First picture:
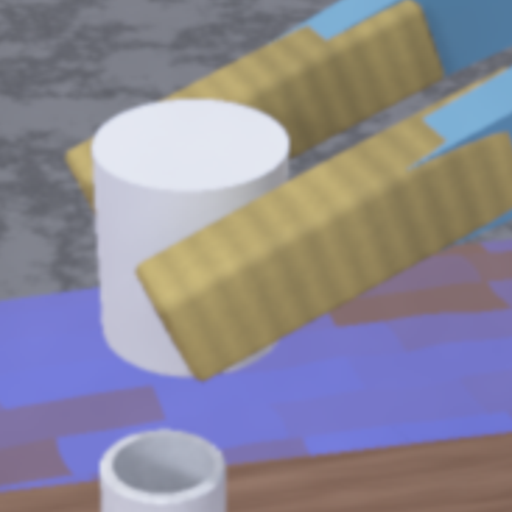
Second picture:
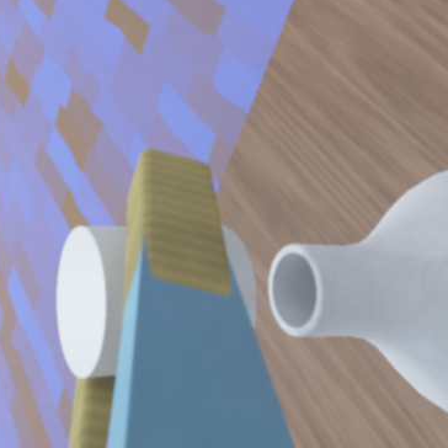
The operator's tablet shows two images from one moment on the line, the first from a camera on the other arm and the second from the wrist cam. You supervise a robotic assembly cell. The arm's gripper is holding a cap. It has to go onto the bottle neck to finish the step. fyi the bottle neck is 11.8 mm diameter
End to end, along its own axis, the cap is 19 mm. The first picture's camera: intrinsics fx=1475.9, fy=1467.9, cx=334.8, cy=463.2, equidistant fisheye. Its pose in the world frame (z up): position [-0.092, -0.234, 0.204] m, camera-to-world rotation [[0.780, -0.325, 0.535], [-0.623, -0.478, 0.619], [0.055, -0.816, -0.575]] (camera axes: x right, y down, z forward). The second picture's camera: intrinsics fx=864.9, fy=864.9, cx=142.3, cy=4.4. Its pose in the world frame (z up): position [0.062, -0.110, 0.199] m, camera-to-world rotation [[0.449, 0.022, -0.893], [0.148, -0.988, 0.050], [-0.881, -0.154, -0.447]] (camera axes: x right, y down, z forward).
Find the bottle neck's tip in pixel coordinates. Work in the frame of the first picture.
x=162, y=463

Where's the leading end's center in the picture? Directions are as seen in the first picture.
x=193, y=325

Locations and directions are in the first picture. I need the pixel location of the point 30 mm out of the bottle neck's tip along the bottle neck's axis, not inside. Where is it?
x=160, y=172

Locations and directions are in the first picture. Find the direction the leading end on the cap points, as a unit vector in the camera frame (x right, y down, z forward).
[-0.04, 0.76, 0.65]

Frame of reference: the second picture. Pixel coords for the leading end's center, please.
x=223, y=294

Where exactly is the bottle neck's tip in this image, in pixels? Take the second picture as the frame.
x=293, y=289

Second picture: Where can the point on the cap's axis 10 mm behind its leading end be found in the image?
x=149, y=297

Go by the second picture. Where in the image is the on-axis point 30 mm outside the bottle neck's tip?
x=89, y=287

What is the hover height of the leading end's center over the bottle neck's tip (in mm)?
14 mm

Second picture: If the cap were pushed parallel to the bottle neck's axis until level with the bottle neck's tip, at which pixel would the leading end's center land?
x=312, y=294

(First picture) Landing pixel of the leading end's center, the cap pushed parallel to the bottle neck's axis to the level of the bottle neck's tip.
x=193, y=448

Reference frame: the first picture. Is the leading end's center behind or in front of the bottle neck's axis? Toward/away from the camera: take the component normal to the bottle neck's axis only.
Behind

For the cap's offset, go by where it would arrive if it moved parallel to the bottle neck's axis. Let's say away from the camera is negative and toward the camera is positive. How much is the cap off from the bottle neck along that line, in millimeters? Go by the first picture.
-3 mm

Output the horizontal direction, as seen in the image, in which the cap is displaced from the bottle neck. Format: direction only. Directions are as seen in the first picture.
right

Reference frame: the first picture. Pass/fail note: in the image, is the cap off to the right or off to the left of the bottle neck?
Off to the right

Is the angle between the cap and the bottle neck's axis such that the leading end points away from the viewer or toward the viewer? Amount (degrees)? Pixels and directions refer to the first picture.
Away, 5°

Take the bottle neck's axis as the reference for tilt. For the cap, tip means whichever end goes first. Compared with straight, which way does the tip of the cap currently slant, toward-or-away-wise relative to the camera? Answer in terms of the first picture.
Away from the camera

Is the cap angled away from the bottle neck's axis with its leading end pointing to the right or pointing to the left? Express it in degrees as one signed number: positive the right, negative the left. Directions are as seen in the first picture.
1

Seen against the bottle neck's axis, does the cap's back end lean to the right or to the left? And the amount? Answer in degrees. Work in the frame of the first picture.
Left, 1°

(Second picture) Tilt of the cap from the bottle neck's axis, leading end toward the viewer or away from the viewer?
Toward

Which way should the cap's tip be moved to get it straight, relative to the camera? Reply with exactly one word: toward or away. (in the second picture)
away

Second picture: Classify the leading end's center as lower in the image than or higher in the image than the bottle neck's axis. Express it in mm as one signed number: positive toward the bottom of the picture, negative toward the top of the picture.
1
